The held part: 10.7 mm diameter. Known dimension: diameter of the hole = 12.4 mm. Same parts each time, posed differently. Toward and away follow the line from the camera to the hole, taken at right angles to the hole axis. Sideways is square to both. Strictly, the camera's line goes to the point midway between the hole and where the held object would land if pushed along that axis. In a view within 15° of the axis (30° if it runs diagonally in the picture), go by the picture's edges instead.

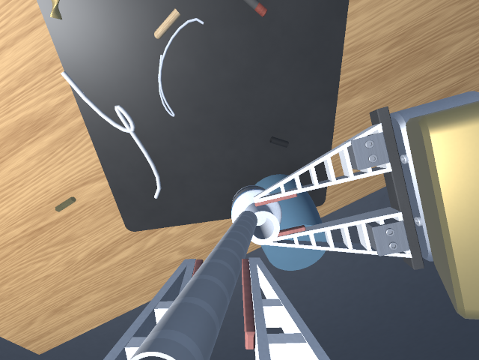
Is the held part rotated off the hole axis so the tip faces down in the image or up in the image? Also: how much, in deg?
up, 0.1°

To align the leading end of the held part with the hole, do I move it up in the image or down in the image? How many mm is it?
down, 4.8 mm
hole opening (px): (262, 228)
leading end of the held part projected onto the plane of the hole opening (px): (247, 219)
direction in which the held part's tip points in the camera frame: [0.15, -0.07, 0.99]

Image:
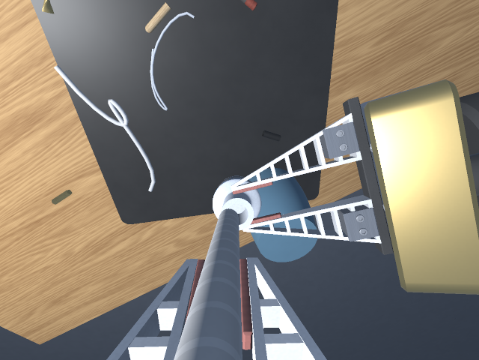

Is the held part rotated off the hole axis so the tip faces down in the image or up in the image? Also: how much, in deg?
up, 0.2°

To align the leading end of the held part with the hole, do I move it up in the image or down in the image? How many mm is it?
up, 0.5 mm
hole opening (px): (237, 214)
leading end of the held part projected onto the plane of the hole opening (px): (229, 215)
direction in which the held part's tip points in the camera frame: [-0.01, -0.08, 1.00]

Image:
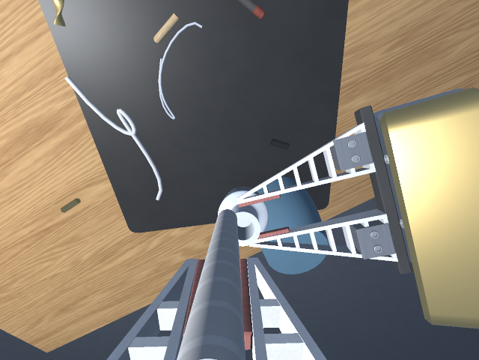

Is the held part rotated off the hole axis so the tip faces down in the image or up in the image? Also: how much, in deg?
up, 1.4°

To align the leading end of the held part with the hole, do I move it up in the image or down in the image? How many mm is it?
down, 5.6 mm
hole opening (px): (243, 229)
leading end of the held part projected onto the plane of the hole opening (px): (227, 218)
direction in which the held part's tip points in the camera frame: [-0.02, -0.08, 1.00]

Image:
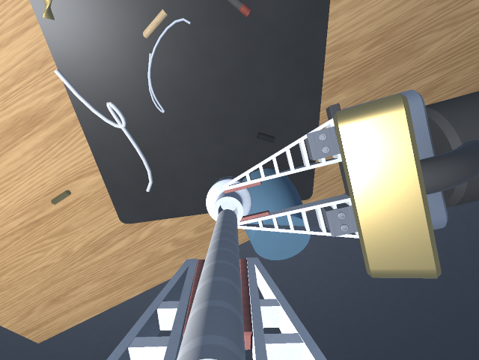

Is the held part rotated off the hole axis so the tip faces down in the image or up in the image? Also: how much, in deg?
0.0°

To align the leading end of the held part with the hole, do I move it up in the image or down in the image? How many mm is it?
0.0 mm
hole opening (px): (228, 211)
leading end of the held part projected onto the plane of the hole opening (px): (228, 211)
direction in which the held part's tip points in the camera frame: [-0.02, -0.08, 1.00]

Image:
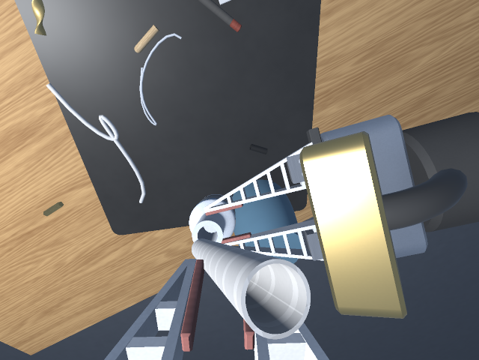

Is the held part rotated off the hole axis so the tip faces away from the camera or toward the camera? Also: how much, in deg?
away, 18.2°

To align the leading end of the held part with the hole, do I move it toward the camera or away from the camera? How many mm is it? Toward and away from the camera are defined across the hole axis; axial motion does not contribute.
toward, 1.5 mm
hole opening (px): (207, 235)
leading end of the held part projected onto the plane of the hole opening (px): (205, 237)
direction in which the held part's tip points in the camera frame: [-0.25, 0.19, 0.95]

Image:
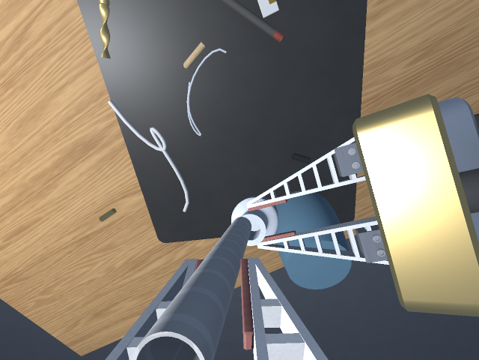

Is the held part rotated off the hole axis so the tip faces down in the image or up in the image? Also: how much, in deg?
up, 1.3°

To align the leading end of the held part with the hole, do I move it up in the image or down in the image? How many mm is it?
down, 4.2 mm
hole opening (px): (249, 230)
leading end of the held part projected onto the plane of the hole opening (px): (244, 222)
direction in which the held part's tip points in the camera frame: [0.10, -0.01, 0.99]

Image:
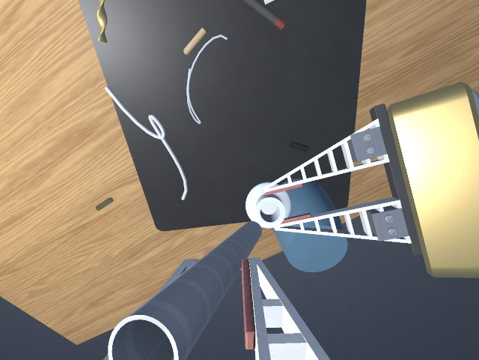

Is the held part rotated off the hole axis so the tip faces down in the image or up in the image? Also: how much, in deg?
down, 3.2°

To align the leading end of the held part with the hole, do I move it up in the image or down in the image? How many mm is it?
up, 6.8 mm
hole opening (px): (270, 212)
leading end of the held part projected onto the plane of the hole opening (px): (253, 223)
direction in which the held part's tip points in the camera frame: [0.20, 0.03, 0.98]

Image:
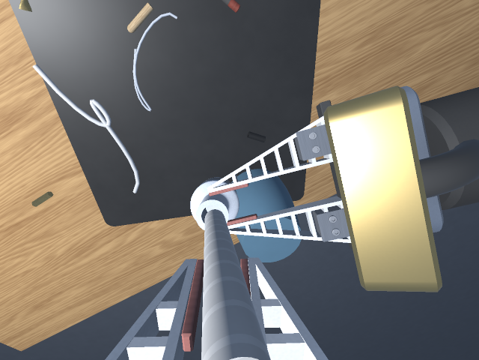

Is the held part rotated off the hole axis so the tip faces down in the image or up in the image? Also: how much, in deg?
0.0°

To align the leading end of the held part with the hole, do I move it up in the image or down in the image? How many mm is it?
down, 0.3 mm
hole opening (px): (212, 216)
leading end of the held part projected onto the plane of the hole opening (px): (215, 215)
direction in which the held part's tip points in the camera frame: [-0.13, -0.08, 0.99]
